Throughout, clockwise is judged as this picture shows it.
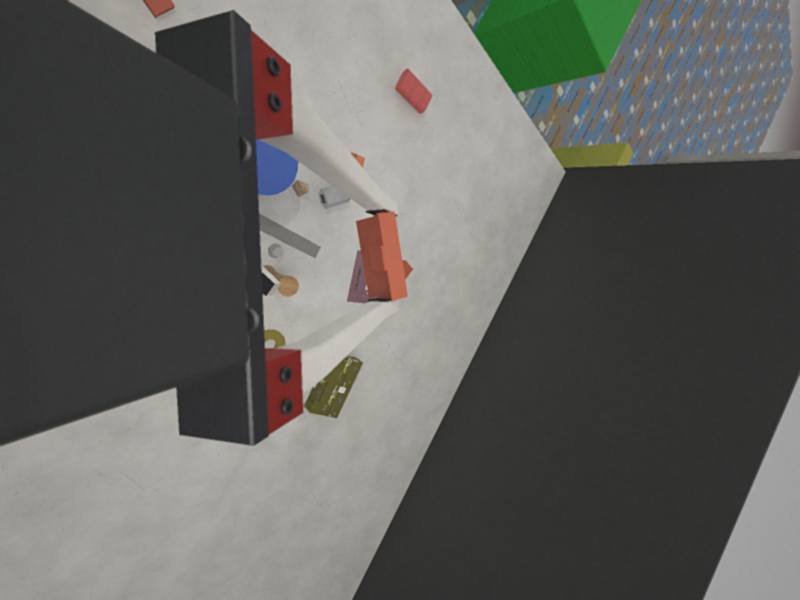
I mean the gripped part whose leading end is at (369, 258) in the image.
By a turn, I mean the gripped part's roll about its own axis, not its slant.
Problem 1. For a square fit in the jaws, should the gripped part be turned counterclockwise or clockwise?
Clockwise
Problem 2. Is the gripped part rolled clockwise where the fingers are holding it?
No
